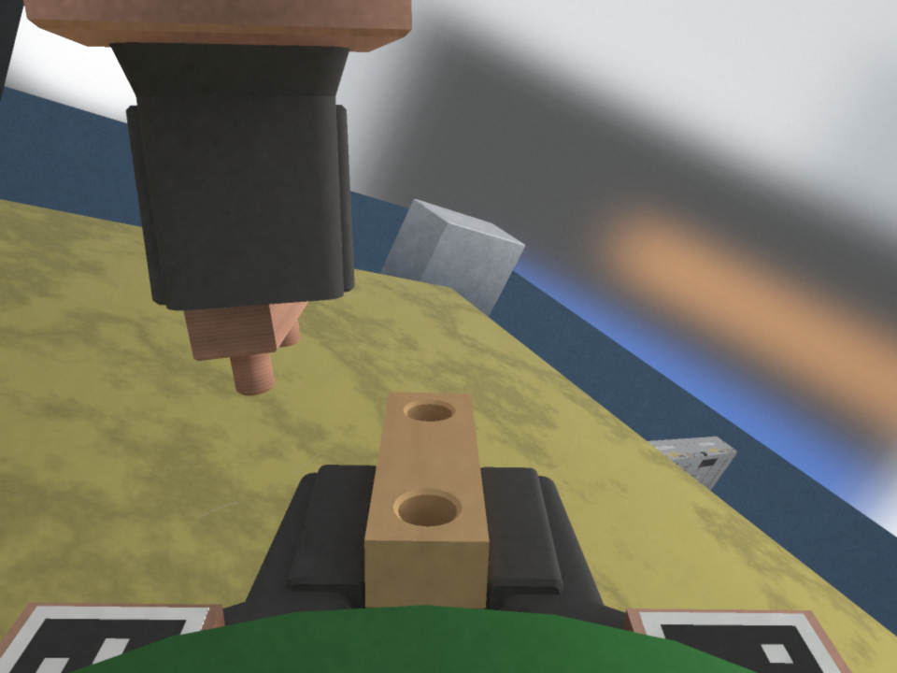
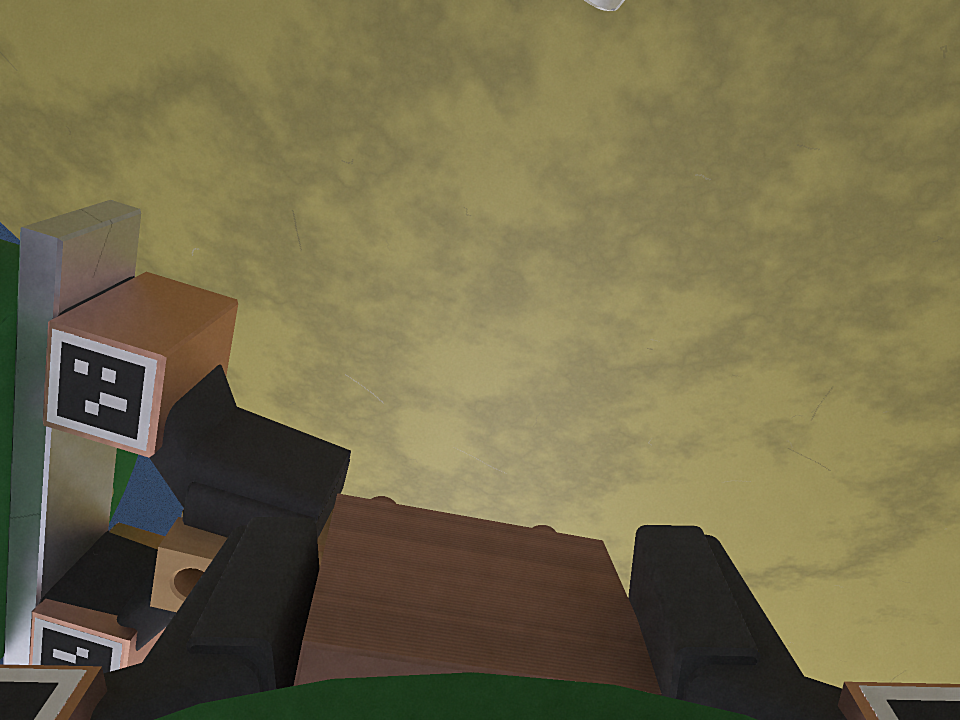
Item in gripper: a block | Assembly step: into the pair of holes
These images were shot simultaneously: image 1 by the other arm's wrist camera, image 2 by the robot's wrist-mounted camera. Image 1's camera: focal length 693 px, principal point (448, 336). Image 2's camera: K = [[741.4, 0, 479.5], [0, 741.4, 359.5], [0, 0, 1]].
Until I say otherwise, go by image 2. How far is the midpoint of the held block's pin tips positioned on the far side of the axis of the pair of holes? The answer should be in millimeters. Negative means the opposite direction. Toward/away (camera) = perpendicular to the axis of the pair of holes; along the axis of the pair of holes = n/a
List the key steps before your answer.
Image 2: leading end at (462, 524), pair of holes at (268, 603)
Image 1: leading end at (272, 364), pair of holes at (428, 451)
Let g be the gap along the axis, d the offset away from image 2's camera, and s the offset to the right in image 2
s ≈ 24.8 mm
In image 2 it looks -18.3 mm out along the axis: 0.7 g + 0.71 d - 0.1 s = -18.3
In image 1 it looks -23.7 mm across the axis (right is positive): 1.0 d - 0.02 s = -23.7
Solving: g = 0.9 mm, d = -23.2 mm
Answer: -23.2

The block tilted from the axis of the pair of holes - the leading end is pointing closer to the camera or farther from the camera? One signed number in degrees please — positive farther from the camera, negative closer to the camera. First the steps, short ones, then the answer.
Leading end at (462, 524)
30 mm back along its center line: (476, 669)
If it were straight, that would be at (450, 694)
The difference has a component of 27.6 px closer to the camera
At about 7.22 px/mm, that's 27.6 / 7.22 = 3.8 mm
Its rear end leans asin(3.8 / 30) = 7° that way, so its leading end points farther from the camera
Answer: +7

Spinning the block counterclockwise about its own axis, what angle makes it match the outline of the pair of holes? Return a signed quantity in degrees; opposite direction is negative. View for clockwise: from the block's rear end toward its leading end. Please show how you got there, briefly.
Across its leading end, its midline runs from (364, 507) to (556, 540)
Matched to the pair of holes, that would run from (365, 503) to (555, 544)
So it's rolled about 2° counterclockwise
Answer: -2

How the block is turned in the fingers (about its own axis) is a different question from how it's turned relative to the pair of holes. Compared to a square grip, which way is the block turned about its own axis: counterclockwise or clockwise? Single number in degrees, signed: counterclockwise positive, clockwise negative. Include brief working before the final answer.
Across its leading end, its midline runs from (364, 507) to (556, 540)
Square in the fingers, that would run from (362, 526) to (559, 522)
So it's rolled about 12° clockwise
Answer: -12

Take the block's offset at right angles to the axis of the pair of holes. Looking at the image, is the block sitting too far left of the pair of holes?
No

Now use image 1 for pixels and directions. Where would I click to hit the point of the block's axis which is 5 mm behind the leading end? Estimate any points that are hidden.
(267, 332)

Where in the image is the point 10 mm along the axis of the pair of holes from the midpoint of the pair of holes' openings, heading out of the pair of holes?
(430, 373)

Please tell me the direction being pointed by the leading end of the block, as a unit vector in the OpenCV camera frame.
[0.10, 0.96, 0.26]

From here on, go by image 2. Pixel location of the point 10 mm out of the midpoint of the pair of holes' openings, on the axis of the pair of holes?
(248, 653)

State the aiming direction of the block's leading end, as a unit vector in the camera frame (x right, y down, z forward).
[-0.07, -0.29, 0.95]

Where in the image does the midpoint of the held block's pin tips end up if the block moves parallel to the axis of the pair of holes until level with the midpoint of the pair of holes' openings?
(462, 519)

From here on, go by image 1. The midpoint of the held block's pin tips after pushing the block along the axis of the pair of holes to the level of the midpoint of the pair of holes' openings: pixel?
(273, 371)

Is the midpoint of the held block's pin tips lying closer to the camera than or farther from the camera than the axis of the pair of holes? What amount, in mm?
27.4 mm farther

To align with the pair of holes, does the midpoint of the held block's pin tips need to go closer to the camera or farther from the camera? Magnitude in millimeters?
27.4 mm closer
